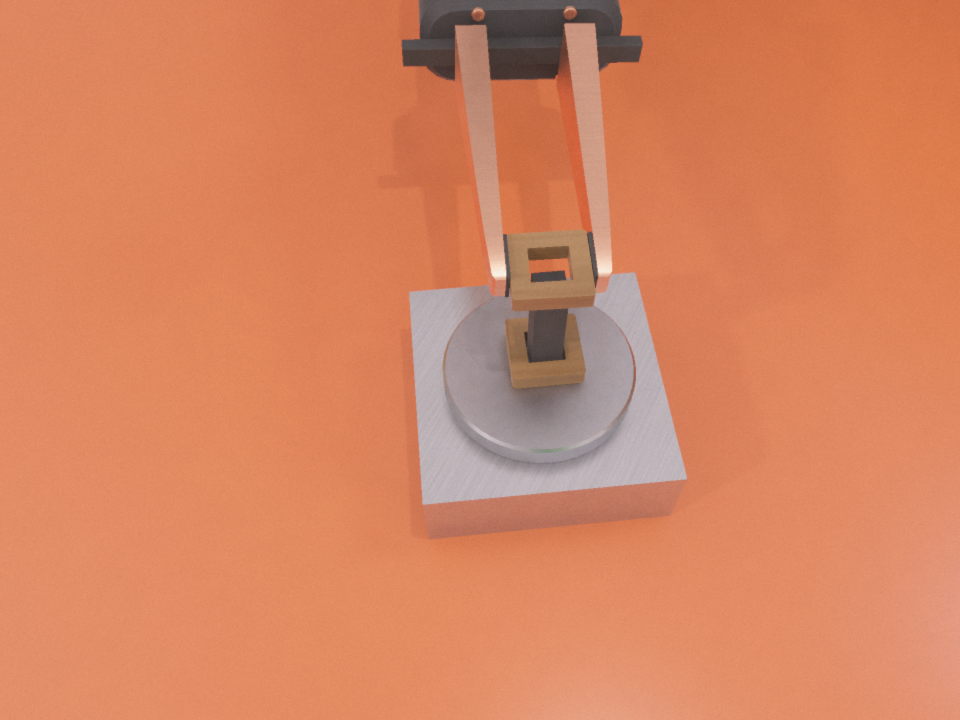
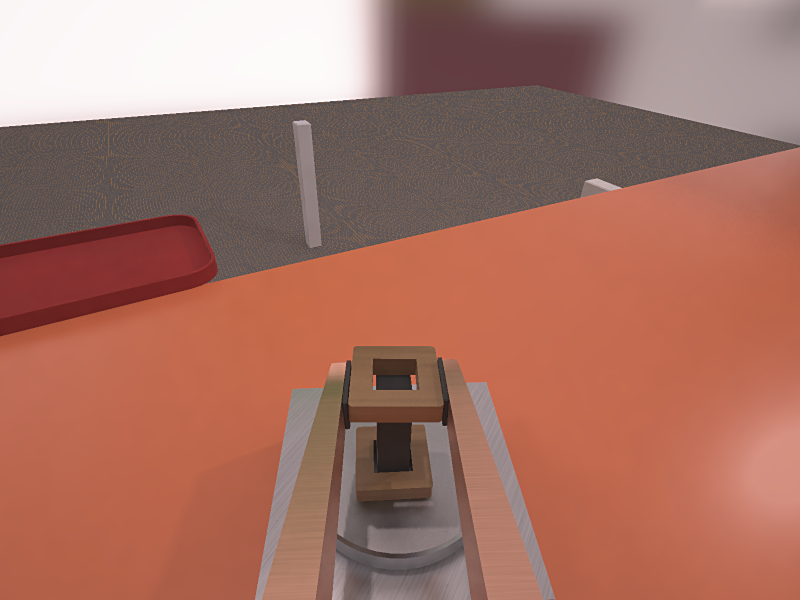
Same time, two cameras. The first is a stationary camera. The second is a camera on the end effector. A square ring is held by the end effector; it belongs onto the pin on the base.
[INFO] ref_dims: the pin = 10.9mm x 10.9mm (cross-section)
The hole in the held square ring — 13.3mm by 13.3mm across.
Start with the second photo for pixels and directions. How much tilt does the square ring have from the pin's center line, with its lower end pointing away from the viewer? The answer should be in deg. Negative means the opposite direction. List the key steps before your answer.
If it were straight, the square ring would be seen about 43° from end-on
It's seen about 46° from end-on
Its top leans 46 - 43 = 3° away from the viewer, so its lower end points toward the viewer
So: -3
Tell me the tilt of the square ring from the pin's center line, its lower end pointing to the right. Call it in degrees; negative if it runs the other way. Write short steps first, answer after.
Lower end at (394,390)
10 mm back along its center line: (395,364)
If it were straight, that would be at (395,365)
The difference has a component of 0.3 px to the right
At about 3.47 px/mm, that's 0.3 / 3.47 = 0.1 mm
Its top leans asin(0.1 / 10) = 1° that way, so its lower end points to the left
So: -1
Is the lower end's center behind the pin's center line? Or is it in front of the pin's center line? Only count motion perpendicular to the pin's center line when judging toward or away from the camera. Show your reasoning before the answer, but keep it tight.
The second photo: lower end at (394,390), pin at (394,385)
The first photo: lower end at (549,276), pin at (550,284)
Let g be the gap along the axis, d the offset away from the second photo's camera, and s the offset to the right in the second photo
s ≈ 0.2 mm
In the second photo it looks -1.4 mm out along the axis: 0.69 g + 0.72 d = -1.4
In the first photo it looks 2.7 mm out along the axis: 0.62 g - 0.78 d - 0.11 s = 2.7
Solving: g = 0.9 mm, d = -2.8 mm
So: in front
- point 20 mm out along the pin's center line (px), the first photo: (553,243)
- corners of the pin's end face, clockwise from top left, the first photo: (531,272), (564,270), (569,296), (535,299)
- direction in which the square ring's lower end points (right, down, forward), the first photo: [0.02, 0.50, 0.87]
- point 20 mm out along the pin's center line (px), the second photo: (395,335)
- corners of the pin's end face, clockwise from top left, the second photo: (375,373), (410,372), (413,398), (376,399)
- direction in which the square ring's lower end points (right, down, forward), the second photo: [-0.03, 0.84, 0.54]
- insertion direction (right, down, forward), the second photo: [-0.02, 0.82, 0.57]
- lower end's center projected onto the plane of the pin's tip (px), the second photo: (394,392)
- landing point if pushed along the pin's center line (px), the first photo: (548,277)
